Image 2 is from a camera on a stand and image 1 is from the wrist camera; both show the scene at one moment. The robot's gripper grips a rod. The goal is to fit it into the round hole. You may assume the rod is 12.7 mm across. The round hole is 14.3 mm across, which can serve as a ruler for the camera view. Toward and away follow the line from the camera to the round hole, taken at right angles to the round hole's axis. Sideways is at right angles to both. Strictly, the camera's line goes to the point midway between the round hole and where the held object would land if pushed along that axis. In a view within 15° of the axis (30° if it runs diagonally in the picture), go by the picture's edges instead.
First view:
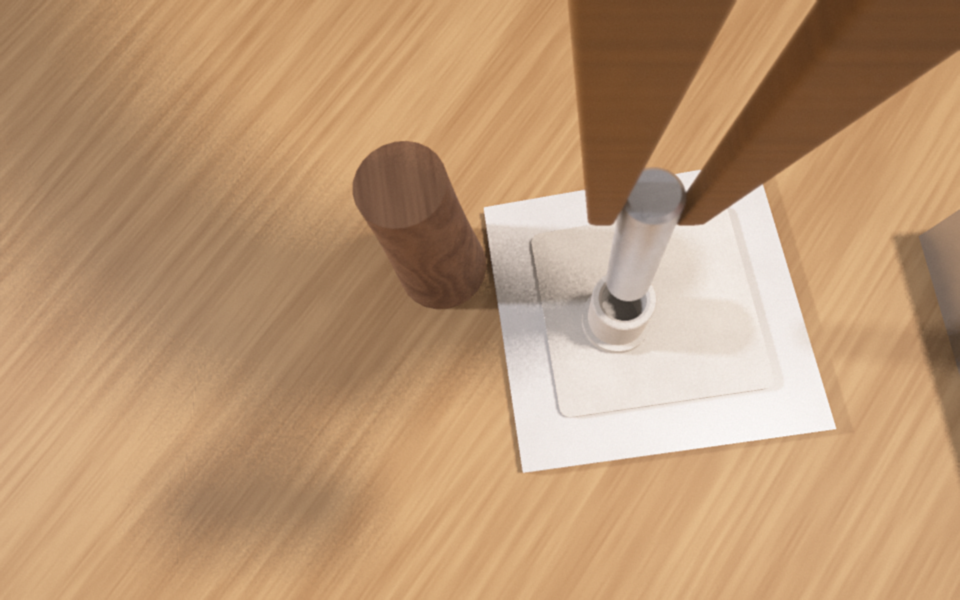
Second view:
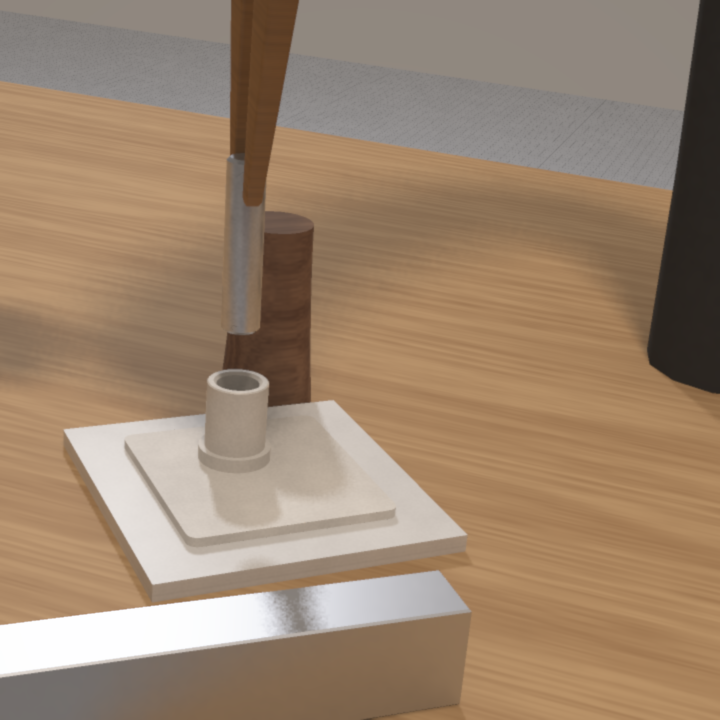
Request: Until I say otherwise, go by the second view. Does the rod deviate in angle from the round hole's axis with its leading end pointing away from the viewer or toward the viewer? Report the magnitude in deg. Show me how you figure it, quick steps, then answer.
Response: If it were straight, the rod would be seen about 69° from end-on
It's seen about 70° from end-on
Its upper end leans 70 - 69 = 1° away from the viewer, so its leading end points toward the viewer
Answer: 1° toward
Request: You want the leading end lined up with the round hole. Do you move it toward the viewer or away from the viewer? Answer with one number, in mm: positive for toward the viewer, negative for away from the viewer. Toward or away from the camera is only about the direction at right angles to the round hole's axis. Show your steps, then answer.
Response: The second view: leading end at (240, 329), round hole at (238, 380)
The first view: leading end at (627, 280), round hole at (624, 298)
Let g be the gap along the axis, d the offset away from the second view's camera, and s the offset to the right in the second view
s ≈ -0.2 mm
In the second view it looks 16.9 mm out along the axis: 0.92 g + 0.4 d = 16.9
In the first view it looks -0.9 mm across the axis (right is positive): -0.98 d - 0.18 s = -0.9
Solving: g = 18.0 mm, d = 1.0 mm
Answer: 1.0
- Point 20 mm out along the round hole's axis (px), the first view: (632, 278)
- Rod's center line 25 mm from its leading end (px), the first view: (637, 250)
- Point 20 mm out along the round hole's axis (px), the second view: (241, 324)
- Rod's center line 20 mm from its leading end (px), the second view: (242, 270)
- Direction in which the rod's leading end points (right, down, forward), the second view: [-0.07, 0.93, 0.35]
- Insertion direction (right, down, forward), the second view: [-0.08, 0.92, 0.38]
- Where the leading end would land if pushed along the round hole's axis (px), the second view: (237, 379)
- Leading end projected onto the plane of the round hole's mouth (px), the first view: (621, 298)
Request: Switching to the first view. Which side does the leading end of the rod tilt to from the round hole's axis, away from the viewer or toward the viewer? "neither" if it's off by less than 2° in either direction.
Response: neither
